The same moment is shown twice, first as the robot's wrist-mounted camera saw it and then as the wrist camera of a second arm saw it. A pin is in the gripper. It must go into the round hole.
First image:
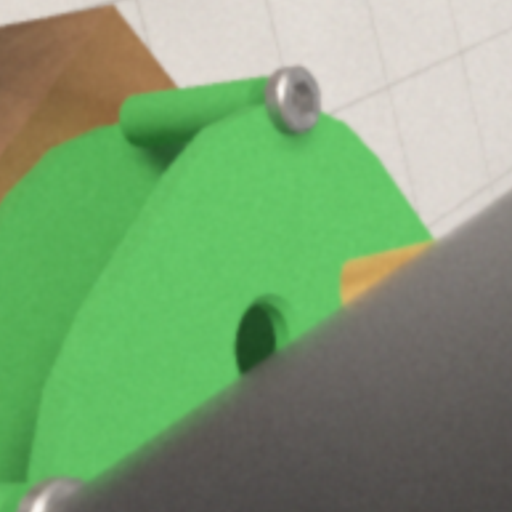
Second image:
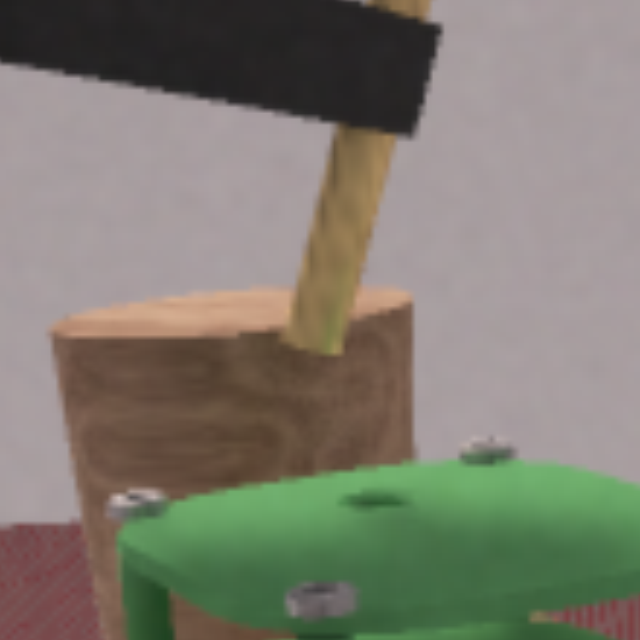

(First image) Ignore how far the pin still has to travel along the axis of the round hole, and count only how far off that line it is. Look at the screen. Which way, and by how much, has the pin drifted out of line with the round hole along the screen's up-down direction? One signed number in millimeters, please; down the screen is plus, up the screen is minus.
-3.0 mm

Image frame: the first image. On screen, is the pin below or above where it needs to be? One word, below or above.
above

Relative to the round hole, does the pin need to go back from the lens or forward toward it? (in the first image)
Back from the lens, 8.3 mm.

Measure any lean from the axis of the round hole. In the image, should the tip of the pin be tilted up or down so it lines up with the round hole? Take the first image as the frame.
up

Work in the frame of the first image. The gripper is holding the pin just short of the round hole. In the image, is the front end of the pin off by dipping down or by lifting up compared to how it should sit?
down

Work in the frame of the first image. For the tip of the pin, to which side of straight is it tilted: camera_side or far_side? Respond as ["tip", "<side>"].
["tip", "camera_side"]

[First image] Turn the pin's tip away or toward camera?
away

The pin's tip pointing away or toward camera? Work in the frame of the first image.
toward
